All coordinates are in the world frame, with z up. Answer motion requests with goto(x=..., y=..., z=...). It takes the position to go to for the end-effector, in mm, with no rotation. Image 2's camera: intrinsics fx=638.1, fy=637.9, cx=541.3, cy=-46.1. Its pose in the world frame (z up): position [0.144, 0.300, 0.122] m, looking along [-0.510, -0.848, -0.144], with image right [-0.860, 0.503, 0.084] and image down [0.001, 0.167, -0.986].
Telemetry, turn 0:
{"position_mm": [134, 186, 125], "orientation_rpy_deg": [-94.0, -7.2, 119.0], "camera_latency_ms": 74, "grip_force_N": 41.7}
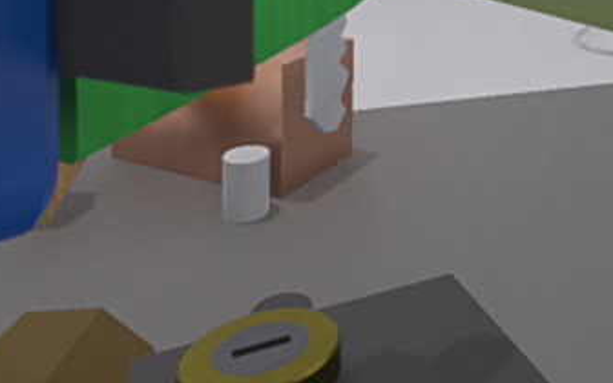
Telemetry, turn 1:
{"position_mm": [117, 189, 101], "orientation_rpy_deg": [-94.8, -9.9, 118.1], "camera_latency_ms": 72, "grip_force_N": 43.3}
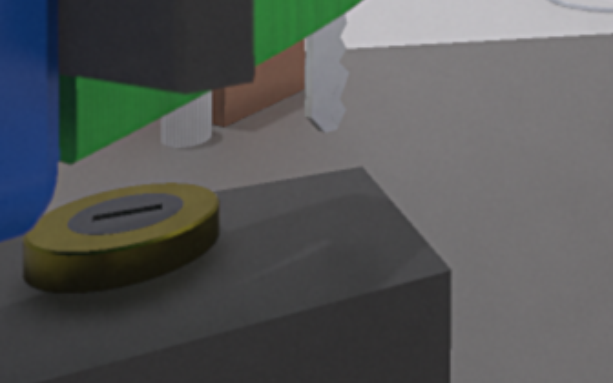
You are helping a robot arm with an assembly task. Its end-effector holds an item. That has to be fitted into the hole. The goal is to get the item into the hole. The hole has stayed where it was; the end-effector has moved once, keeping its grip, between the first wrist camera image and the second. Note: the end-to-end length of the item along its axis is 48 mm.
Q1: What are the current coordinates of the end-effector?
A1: [117, 189, 101]
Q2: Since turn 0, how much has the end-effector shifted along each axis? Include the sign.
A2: [-17, 3, -24]
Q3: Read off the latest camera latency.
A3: 72 ms
